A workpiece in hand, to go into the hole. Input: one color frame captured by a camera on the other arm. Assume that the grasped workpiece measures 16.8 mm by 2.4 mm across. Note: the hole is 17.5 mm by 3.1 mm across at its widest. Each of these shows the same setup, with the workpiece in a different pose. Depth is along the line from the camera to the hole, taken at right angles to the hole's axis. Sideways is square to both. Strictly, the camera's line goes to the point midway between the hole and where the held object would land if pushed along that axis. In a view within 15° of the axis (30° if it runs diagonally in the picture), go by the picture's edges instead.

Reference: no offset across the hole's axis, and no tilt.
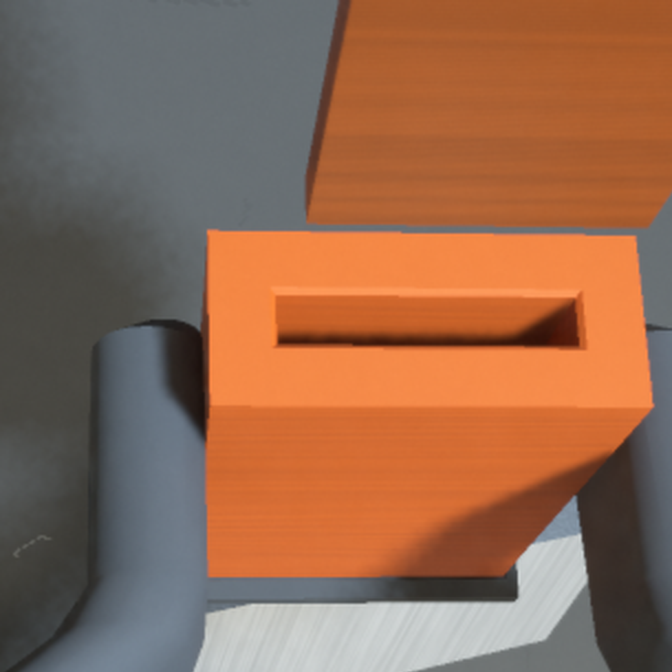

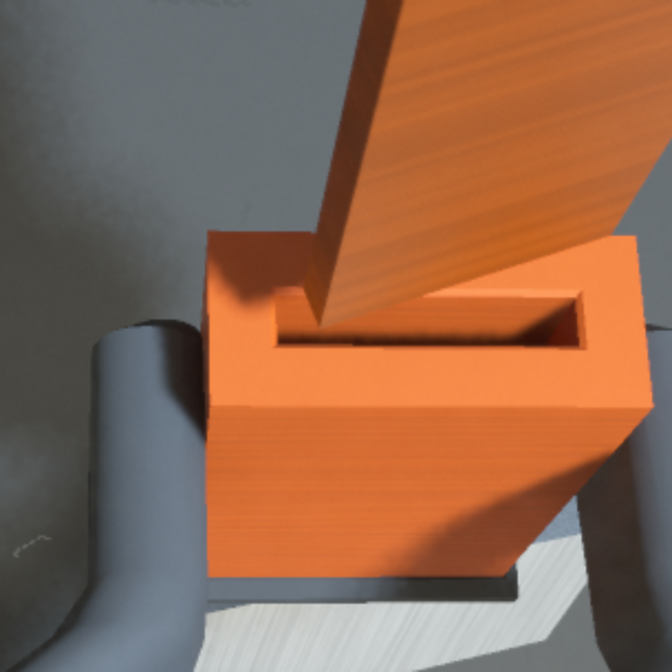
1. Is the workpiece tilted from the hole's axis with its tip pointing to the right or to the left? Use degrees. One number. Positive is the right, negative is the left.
0.0

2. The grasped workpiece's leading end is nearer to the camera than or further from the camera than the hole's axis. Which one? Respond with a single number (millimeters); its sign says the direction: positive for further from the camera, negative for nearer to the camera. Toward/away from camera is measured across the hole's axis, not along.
0

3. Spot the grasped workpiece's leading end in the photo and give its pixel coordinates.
(458,263)

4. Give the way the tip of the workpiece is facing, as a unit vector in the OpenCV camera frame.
[-0.07, 0.28, 0.96]

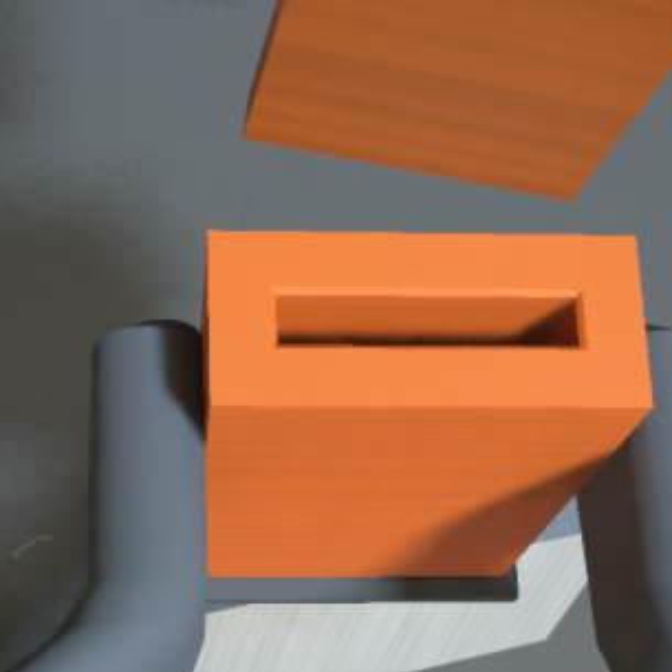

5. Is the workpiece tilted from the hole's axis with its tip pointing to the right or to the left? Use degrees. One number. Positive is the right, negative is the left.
-5.6

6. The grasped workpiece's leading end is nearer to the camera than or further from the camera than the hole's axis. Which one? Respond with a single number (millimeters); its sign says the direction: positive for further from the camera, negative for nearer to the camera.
2

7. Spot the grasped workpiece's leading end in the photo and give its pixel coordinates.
(410,152)

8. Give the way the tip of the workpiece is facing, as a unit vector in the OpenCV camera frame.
[-0.17, 0.28, 0.94]

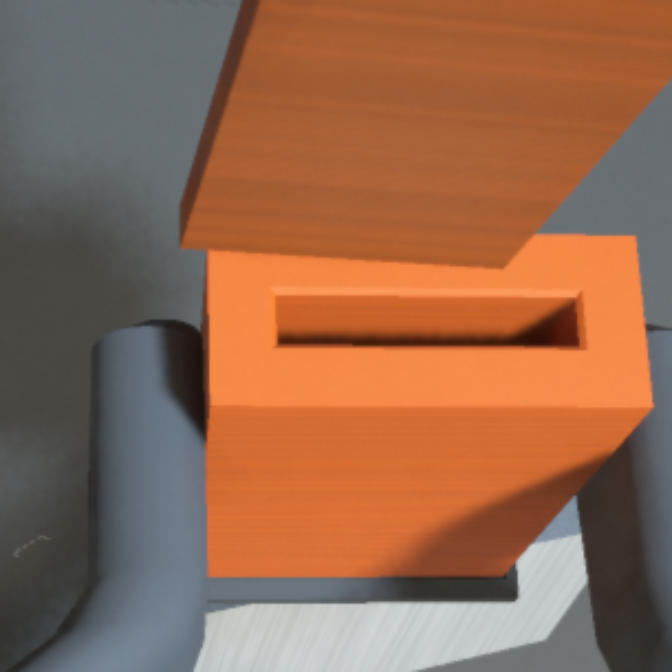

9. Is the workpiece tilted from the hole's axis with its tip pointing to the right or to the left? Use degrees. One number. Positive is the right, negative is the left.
-7.4

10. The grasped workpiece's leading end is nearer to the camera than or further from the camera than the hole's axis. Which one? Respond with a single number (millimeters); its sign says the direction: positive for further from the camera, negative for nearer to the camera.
-2

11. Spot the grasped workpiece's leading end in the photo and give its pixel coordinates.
(343,238)

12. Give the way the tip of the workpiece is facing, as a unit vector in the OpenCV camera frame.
[-0.18, 0.22, 0.96]

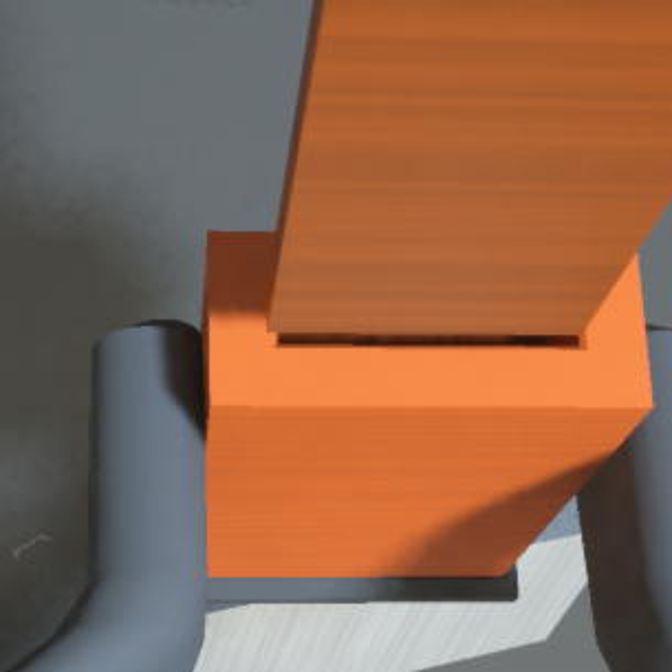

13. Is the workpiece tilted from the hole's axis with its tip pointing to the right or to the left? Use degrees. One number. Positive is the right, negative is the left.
0.1

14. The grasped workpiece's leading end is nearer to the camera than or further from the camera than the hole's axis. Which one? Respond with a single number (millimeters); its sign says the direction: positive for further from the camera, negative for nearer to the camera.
-3

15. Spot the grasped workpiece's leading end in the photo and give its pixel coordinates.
(423,314)

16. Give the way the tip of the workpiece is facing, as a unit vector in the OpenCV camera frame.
[-0.07, 0.29, 0.96]

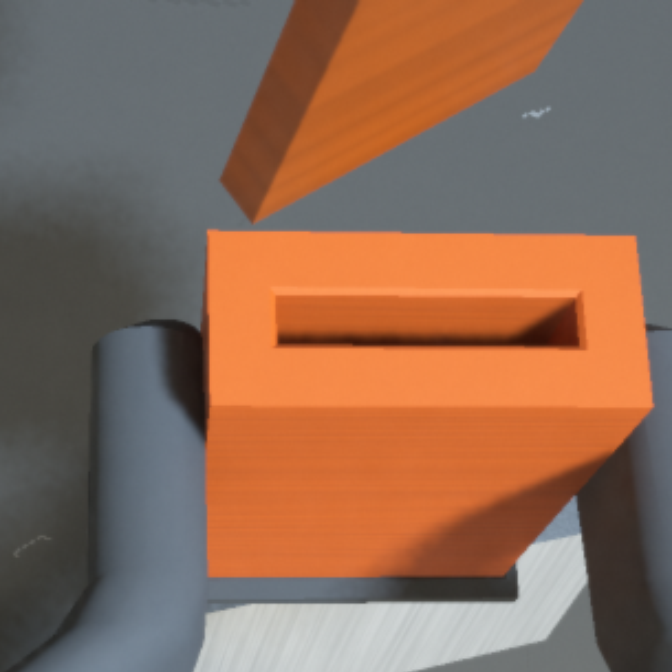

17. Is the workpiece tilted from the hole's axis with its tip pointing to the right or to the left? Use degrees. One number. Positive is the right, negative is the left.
-9.1

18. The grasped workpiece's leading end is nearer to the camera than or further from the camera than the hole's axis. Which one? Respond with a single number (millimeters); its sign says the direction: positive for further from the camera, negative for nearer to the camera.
-2

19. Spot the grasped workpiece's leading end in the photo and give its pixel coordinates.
(383,125)

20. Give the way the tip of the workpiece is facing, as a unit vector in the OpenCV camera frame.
[-0.25, 0.33, 0.91]

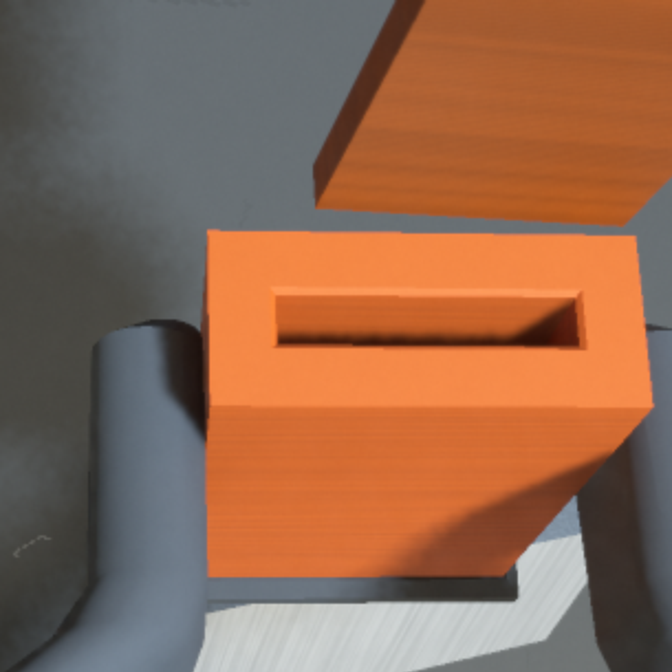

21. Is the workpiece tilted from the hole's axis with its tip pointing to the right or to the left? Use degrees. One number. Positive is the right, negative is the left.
-8.0

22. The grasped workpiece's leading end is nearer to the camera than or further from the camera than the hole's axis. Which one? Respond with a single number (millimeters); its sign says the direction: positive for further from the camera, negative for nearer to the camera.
3

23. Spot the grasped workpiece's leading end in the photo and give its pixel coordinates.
(469,198)

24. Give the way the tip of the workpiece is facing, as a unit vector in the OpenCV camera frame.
[-0.21, 0.26, 0.94]

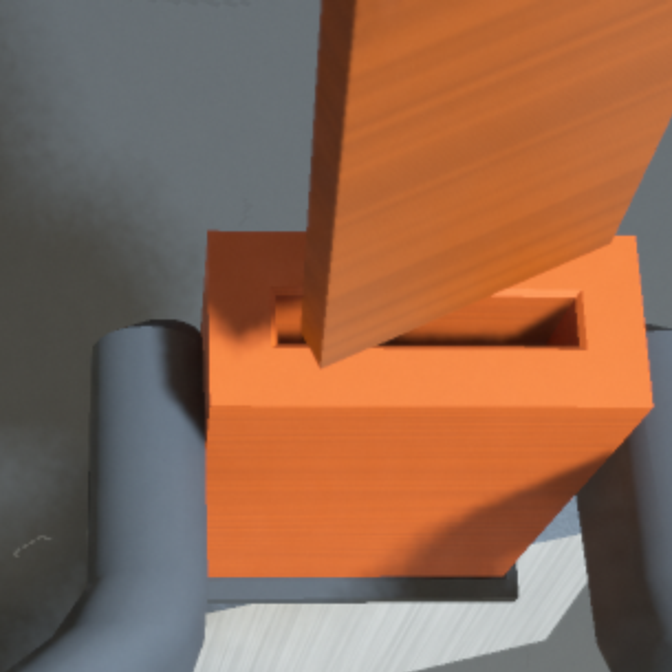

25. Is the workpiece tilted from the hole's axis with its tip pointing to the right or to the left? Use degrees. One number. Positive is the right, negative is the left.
3.7

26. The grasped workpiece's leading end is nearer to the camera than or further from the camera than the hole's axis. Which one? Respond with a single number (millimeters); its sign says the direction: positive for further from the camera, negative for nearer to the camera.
-2

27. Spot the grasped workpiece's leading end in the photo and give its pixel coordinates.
(456,288)

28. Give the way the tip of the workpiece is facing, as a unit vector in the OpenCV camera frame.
[0.00, 0.29, 0.96]
